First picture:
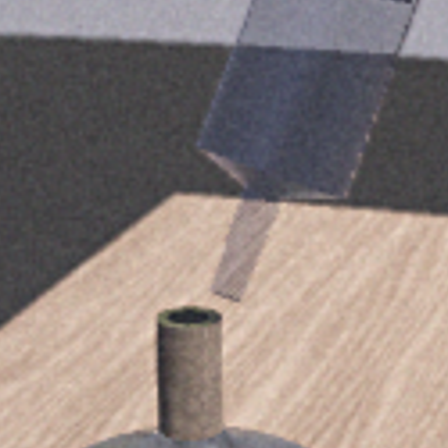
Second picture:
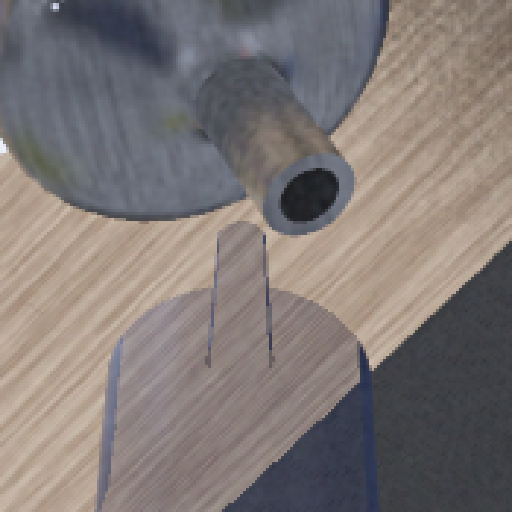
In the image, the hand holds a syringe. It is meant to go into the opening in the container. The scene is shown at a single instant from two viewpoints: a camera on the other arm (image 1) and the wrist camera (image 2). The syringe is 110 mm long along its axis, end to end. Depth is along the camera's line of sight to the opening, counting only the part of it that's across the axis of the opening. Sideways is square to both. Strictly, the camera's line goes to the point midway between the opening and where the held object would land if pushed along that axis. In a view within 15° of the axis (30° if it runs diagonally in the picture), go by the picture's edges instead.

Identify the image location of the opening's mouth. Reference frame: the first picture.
(188, 317)
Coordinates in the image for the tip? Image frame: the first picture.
(225, 296)
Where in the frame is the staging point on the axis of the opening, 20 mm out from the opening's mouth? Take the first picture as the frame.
(187, 179)
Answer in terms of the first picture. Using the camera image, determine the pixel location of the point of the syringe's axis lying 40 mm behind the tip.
(323, 33)
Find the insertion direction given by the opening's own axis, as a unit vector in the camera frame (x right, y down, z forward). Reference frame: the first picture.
[-0.02, 0.91, 0.41]
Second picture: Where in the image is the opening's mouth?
(309, 195)
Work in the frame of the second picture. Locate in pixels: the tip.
(241, 240)
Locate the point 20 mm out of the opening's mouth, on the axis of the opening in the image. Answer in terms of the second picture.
(409, 331)
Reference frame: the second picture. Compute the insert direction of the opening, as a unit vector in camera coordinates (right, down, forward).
[-0.41, -0.57, 0.71]
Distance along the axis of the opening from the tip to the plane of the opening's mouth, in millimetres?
1 mm
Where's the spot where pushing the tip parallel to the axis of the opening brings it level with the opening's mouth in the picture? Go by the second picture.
(237, 233)
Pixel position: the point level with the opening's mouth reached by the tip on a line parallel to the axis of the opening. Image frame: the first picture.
(225, 303)
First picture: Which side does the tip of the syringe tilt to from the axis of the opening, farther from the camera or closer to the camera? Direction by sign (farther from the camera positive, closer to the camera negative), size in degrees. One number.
-13
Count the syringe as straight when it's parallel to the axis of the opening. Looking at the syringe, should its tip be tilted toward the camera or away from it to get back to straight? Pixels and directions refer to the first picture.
away
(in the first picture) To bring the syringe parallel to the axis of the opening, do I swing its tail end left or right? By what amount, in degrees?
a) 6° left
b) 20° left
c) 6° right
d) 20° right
b
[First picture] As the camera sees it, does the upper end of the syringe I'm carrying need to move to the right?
No
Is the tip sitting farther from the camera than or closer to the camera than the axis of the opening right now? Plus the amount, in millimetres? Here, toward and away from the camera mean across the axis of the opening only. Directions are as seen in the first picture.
Farther, 6 mm
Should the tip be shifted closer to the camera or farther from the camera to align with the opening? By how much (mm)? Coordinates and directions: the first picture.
Closer, 6 mm
